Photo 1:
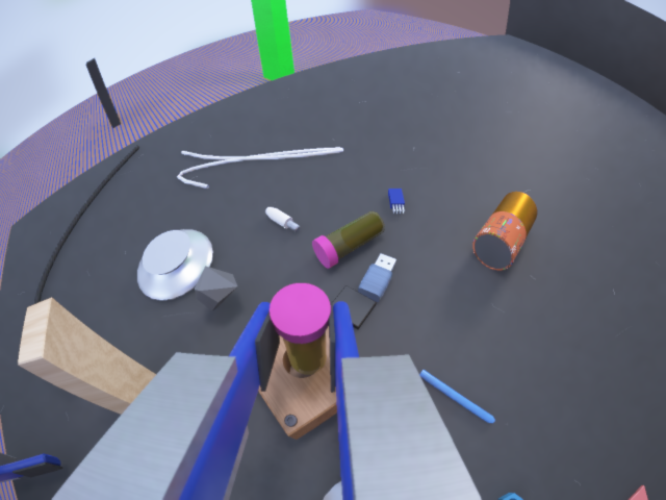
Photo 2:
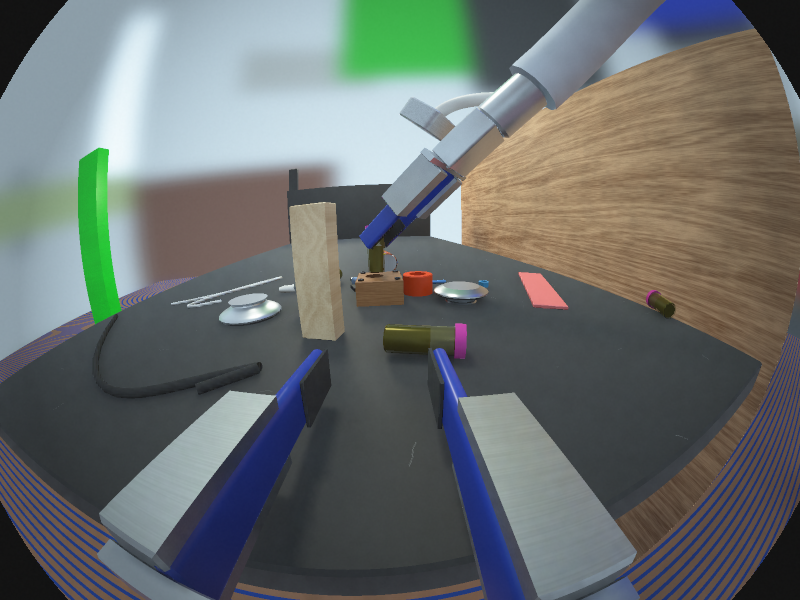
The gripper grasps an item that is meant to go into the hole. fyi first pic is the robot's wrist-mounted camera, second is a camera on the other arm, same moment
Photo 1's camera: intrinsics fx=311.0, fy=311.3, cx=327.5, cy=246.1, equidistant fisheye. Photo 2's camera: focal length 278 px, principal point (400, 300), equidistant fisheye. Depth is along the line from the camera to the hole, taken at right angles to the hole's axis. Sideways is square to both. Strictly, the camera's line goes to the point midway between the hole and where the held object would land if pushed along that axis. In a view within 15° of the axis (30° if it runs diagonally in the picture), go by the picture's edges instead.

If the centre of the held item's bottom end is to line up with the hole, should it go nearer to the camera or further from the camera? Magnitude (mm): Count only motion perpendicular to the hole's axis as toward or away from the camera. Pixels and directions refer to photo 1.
2 mm further

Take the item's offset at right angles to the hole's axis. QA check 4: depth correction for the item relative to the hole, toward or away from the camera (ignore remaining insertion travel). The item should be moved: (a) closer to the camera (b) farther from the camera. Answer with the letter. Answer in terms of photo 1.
b

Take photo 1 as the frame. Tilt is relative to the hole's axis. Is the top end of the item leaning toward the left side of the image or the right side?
Right side
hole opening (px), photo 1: (302, 359)
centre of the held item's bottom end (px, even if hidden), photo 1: (308, 358)
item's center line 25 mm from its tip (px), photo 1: (304, 337)
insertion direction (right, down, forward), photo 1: [0.06, 0.63, 0.77]
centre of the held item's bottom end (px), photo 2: (376, 271)
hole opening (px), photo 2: (374, 275)
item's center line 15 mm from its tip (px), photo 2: (376, 258)
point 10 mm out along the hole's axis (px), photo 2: (374, 266)
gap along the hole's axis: 4 mm
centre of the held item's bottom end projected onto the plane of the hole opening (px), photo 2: (376, 275)
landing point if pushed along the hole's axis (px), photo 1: (309, 360)

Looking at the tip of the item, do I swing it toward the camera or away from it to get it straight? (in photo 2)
Away
